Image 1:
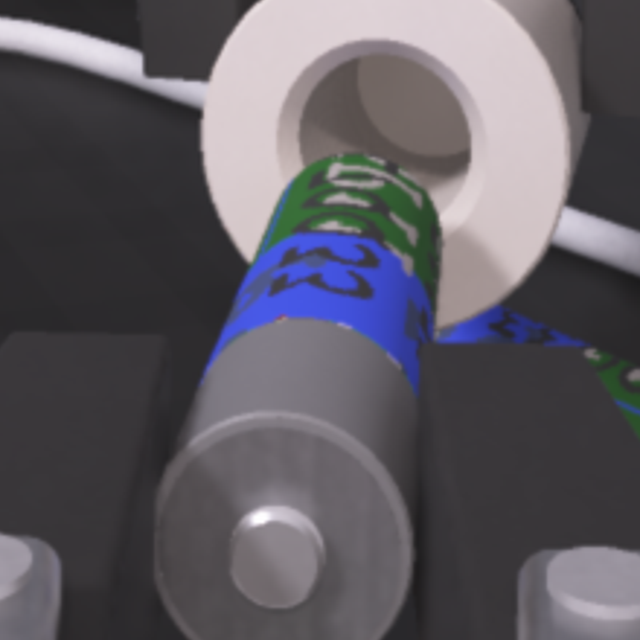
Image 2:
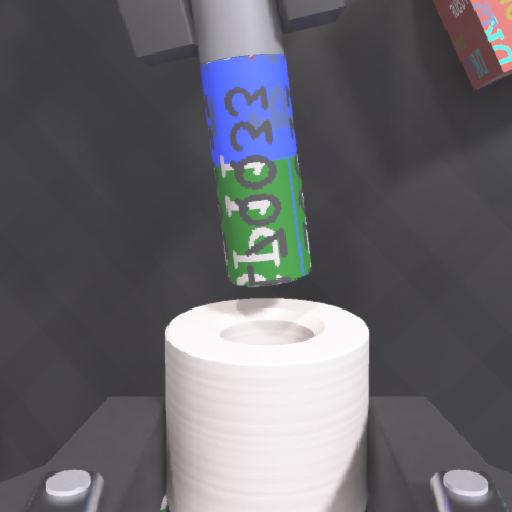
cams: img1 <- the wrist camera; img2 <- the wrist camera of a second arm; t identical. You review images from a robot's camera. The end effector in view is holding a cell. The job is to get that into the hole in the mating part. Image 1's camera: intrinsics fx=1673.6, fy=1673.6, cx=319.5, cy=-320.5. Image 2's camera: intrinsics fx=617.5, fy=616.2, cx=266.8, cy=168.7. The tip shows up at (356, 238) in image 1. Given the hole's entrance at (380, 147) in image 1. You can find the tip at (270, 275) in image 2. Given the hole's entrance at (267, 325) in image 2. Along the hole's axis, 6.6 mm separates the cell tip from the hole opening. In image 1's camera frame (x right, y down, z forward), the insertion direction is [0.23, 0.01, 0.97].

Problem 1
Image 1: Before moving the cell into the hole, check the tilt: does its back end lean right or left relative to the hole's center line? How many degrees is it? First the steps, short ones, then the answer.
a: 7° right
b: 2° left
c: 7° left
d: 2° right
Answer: Tip at (356, 238)
50 mm back along its center line: (278, 550)
If it were straight, that would be at (159, 529)
The difference has a component of 117.1 px right
At about 18.24 px/mm, that's 117.1 / 18.24 = 6.4 mm
Its back end leans asin(6.4 / 50) = 7° that way, so its tip points left
Final answer: a
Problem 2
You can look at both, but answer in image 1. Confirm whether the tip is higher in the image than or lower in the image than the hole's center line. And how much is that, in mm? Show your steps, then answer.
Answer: Tip at (356, 238), hole at (380, 147)
Gap along the axis ≈ 6.6 mm
Pushed straight in, it lands at (372, 214)
Its miss has a component of 67.5 px down in the image
Scale that way ≈ 11.65 px/mm
Offset = 67.5 / 11.65 = 5.8 mm
Final answer: lower, 5.8 mm
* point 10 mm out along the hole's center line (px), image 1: (356, 179)
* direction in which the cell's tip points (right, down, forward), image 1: [0.10, 0.00, 0.99]
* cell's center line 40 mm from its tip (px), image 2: (239, 40)
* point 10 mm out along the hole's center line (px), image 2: (267, 263)
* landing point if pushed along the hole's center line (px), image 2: (270, 314)
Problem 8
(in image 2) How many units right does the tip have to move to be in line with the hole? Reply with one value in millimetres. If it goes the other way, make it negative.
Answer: -0.6
